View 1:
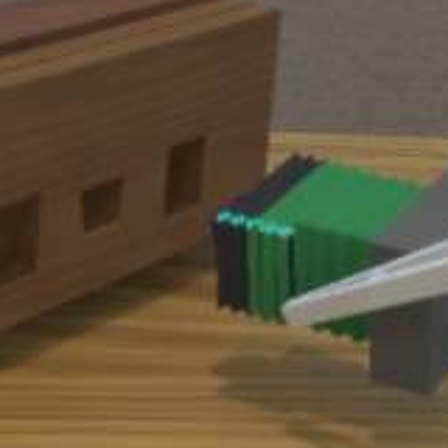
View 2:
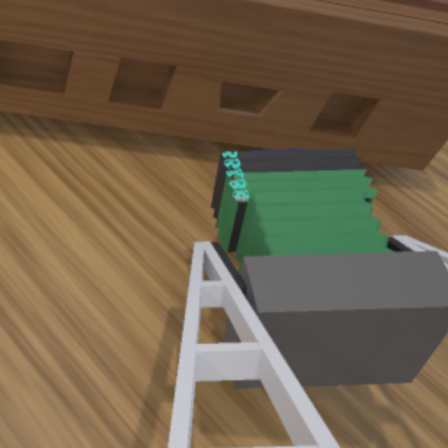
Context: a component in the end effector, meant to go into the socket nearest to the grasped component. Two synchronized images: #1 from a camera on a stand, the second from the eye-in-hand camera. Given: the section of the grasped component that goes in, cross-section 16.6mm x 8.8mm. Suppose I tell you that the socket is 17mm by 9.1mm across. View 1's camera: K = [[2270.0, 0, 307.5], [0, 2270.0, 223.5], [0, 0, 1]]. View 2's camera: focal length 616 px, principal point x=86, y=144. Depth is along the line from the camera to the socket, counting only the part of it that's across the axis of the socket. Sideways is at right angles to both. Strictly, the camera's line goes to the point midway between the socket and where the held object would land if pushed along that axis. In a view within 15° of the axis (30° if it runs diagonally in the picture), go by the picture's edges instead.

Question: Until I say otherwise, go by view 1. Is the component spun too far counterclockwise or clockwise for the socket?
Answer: Counterclockwise
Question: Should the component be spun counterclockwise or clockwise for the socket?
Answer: Clockwise
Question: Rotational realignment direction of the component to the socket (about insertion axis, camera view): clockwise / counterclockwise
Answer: clockwise
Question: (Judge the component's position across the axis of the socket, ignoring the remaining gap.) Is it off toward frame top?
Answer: Yes
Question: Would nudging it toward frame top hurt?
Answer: Yes
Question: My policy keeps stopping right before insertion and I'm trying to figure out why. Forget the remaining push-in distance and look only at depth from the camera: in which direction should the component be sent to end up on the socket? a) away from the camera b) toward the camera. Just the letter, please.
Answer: a
